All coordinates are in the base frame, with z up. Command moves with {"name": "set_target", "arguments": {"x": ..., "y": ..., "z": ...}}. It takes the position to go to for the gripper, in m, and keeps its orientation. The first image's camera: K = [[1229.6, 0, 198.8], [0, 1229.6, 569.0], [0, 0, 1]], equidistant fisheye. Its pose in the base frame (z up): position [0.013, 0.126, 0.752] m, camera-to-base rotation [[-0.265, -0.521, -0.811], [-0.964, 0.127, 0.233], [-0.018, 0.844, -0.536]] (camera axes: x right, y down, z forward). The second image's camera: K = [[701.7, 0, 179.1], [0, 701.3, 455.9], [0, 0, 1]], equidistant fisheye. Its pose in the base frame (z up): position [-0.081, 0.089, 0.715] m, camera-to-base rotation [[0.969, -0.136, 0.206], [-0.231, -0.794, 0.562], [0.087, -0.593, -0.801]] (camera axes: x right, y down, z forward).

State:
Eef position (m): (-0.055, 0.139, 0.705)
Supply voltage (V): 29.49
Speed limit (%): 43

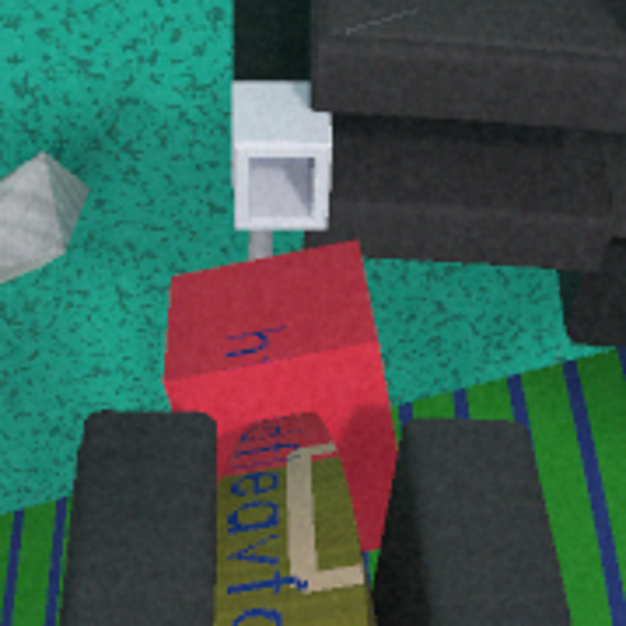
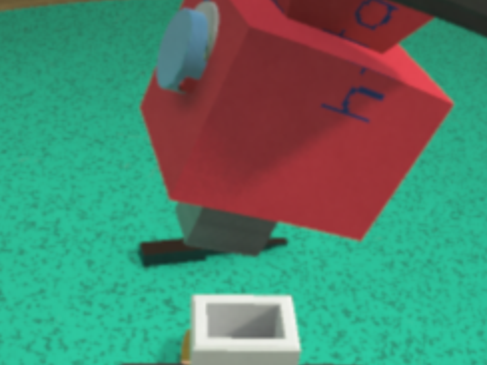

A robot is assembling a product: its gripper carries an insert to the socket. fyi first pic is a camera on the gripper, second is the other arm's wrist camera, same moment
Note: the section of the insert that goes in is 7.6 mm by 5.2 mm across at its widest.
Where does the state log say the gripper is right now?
(-0.055, 0.139, 0.705)

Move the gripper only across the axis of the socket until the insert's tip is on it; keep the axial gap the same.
{"name": "set_target", "arguments": {"x": -0.052, "y": 0.138, "z": 0.705}}
